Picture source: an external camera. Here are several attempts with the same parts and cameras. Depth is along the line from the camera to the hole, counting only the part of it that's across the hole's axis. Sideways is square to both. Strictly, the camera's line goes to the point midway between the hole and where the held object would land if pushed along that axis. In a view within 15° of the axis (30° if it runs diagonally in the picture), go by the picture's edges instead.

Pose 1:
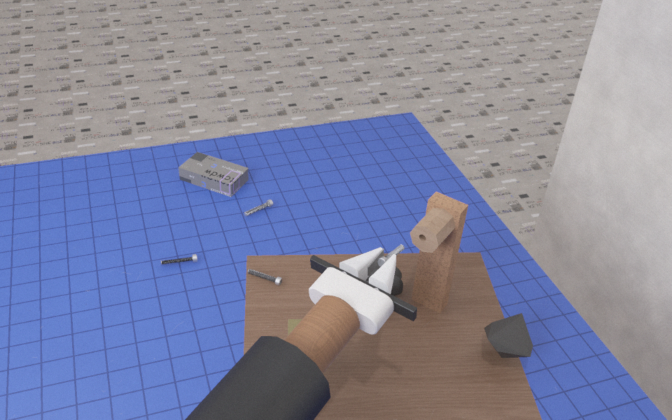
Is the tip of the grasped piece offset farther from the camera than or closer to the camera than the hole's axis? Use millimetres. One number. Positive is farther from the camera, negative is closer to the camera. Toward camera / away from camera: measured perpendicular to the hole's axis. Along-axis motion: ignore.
+20.0
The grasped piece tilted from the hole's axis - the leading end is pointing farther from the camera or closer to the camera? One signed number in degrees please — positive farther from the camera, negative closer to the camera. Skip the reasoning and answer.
+10
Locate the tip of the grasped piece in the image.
(401, 247)
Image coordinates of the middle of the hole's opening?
(422, 237)
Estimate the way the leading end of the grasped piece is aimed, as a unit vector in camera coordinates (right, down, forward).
[0.54, -0.32, 0.78]

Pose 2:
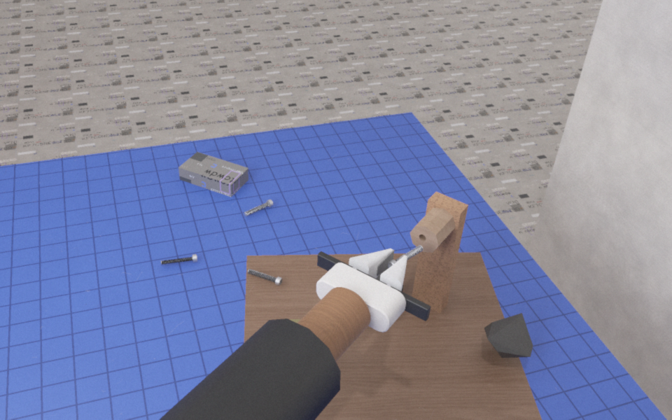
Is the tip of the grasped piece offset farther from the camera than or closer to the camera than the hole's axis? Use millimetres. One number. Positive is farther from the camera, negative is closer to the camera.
-8.1
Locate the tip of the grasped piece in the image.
(420, 248)
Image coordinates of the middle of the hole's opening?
(422, 237)
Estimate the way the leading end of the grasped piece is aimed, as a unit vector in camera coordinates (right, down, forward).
[0.73, -0.38, 0.57]

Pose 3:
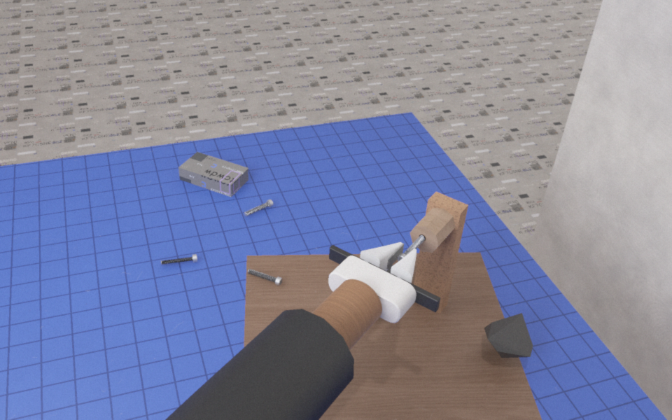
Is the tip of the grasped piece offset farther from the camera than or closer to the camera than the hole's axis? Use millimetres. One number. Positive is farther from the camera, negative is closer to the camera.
0.0
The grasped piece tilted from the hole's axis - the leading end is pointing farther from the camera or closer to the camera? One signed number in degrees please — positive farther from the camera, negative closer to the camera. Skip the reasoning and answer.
0
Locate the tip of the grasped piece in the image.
(422, 237)
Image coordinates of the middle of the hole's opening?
(422, 237)
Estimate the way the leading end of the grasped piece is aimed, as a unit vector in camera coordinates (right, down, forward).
[0.57, -0.48, 0.67]

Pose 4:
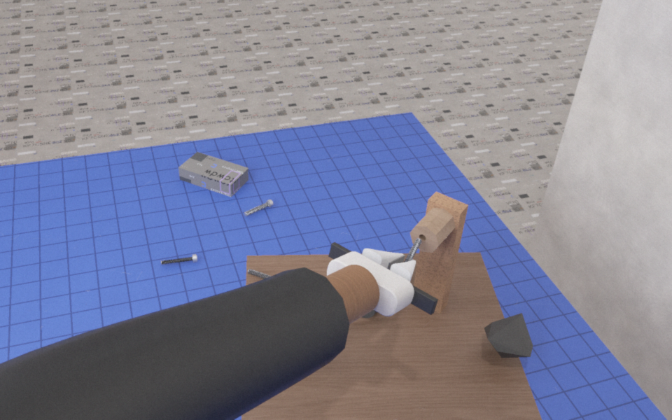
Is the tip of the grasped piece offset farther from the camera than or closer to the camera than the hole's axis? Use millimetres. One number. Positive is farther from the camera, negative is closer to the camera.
-1.6
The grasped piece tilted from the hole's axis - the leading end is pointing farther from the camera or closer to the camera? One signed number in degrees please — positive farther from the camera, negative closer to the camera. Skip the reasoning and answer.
-16
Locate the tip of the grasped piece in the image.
(419, 240)
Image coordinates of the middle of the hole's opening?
(422, 237)
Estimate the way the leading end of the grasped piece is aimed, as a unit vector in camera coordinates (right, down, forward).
[0.47, -0.75, 0.46]

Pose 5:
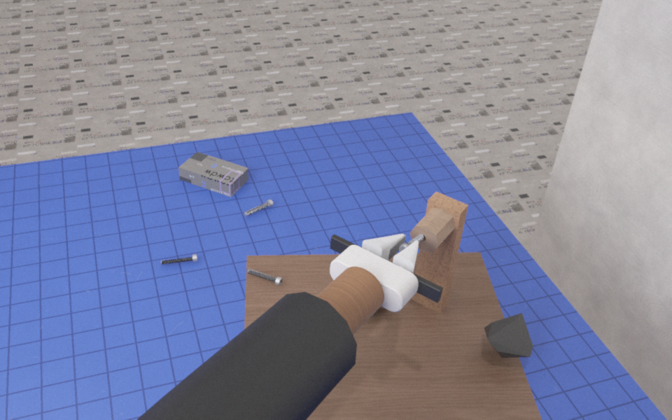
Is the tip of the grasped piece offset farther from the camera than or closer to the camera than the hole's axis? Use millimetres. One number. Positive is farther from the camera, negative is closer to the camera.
-0.4
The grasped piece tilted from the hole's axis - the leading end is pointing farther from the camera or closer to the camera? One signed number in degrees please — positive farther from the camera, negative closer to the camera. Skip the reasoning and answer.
+15
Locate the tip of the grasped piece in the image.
(421, 236)
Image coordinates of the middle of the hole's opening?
(422, 237)
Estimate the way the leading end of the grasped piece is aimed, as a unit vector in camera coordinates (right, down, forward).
[0.51, -0.25, 0.82]

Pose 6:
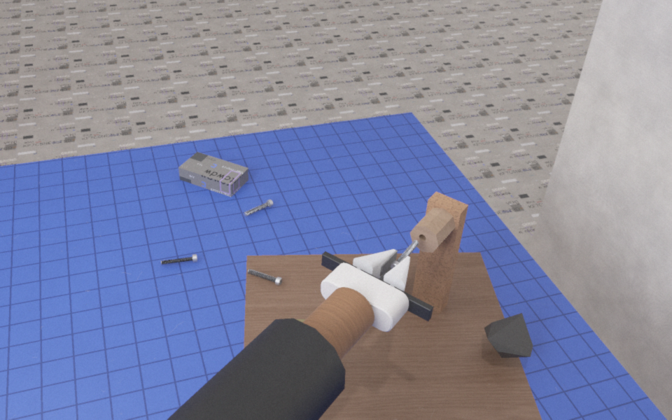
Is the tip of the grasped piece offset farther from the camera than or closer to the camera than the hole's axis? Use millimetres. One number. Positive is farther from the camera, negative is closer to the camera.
-0.2
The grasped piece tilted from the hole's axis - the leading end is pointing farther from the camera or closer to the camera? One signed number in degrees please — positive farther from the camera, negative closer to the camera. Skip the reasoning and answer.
-4
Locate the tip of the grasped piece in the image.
(416, 242)
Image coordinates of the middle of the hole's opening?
(422, 237)
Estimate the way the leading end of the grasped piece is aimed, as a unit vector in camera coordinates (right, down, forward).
[0.56, -0.54, 0.62]

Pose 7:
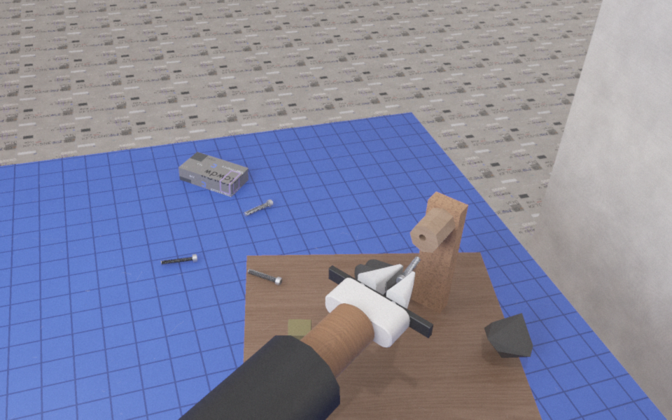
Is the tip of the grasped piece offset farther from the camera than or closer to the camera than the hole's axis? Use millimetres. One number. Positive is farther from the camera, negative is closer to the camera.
+18.8
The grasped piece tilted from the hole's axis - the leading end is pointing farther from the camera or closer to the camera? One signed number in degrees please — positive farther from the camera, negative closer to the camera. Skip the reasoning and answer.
+5
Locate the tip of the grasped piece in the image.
(417, 259)
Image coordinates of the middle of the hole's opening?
(422, 237)
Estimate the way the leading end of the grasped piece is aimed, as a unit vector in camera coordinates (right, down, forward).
[0.49, -0.46, 0.74]

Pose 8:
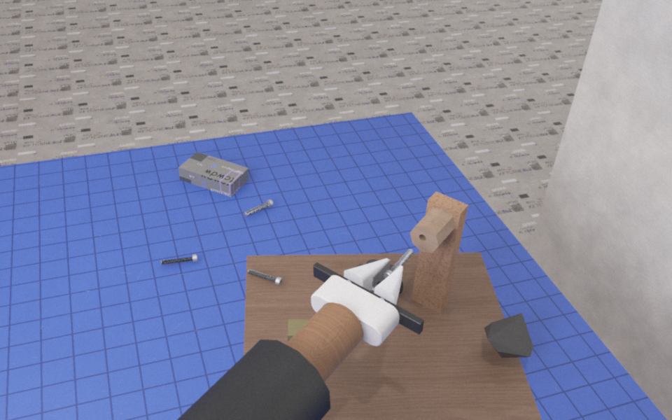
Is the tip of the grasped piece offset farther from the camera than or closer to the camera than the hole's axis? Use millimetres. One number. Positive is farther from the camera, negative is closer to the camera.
-1.6
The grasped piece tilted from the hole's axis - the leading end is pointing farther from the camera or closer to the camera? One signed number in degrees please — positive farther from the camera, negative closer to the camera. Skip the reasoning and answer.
-5
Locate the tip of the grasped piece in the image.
(411, 251)
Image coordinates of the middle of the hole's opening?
(422, 237)
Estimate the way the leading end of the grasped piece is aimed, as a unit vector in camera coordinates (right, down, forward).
[0.59, -0.53, 0.61]
